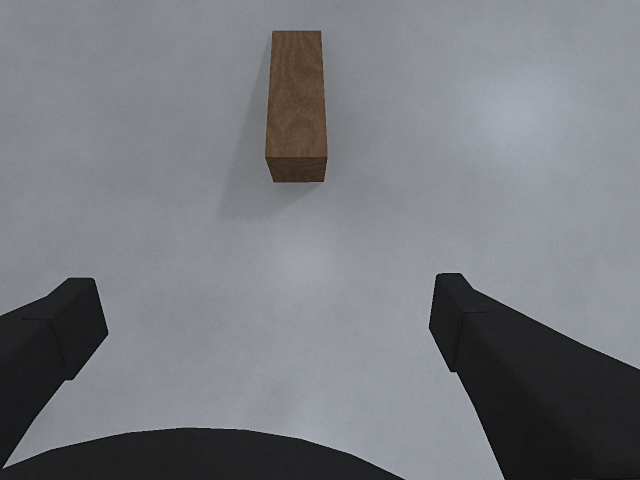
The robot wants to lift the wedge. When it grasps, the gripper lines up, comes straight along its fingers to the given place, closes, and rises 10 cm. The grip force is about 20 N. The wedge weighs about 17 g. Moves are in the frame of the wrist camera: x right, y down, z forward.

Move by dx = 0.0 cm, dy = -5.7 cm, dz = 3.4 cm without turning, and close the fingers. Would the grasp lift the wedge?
No.

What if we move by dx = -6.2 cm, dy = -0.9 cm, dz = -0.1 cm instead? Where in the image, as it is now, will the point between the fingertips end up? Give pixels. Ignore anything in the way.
(21, 269)

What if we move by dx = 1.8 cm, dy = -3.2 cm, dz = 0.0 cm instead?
(341, 180)
